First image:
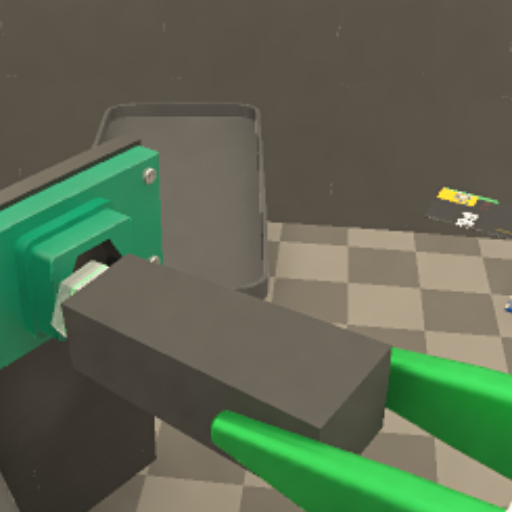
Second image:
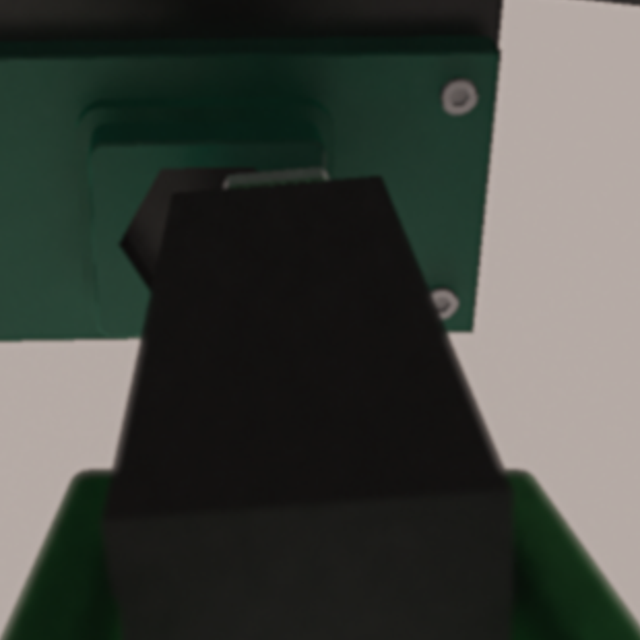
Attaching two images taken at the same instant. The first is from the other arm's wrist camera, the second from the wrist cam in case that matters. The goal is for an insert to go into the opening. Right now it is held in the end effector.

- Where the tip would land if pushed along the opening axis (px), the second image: (278, 234)
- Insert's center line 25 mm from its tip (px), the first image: (154, 335)
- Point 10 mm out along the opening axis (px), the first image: (123, 292)
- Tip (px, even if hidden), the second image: (280, 244)
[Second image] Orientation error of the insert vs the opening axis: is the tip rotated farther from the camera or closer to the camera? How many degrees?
1 deg farther
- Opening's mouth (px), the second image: (208, 242)
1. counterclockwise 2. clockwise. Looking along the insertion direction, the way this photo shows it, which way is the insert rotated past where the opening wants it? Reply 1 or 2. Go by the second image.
1
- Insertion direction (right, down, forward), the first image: [-0.70, -0.36, 0.61]
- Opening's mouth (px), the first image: (96, 279)
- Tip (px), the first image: (80, 301)
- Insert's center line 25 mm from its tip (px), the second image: (288, 329)
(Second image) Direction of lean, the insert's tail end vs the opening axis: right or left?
Left
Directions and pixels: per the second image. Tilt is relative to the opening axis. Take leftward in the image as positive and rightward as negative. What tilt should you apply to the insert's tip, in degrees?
2°
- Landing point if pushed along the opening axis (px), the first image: (71, 297)
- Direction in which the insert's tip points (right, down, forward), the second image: [0.00, -0.51, 0.86]
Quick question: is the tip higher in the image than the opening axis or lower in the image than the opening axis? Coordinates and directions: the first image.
Lower
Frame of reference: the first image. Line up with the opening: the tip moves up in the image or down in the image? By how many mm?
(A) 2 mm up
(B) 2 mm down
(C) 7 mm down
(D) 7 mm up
D
